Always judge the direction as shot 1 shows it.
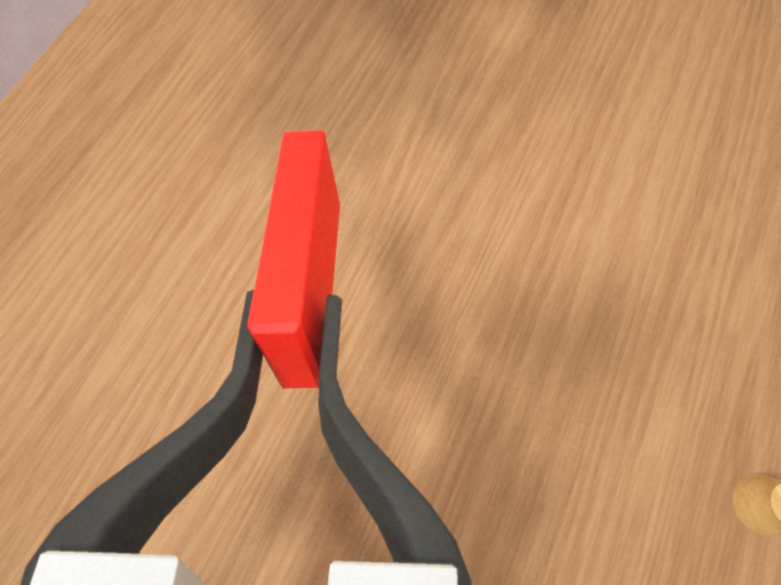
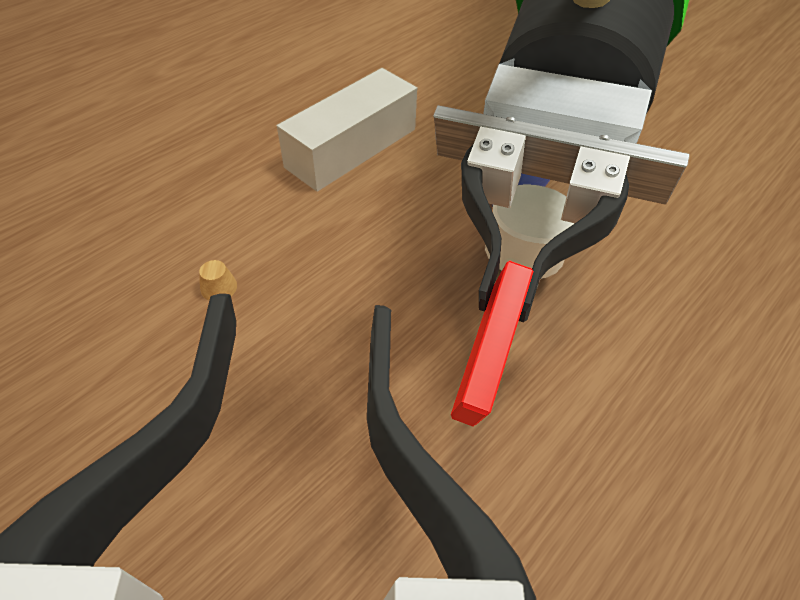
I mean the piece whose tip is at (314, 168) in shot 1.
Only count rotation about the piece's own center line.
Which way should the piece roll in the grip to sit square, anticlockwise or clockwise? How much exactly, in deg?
Clockwise, 11°
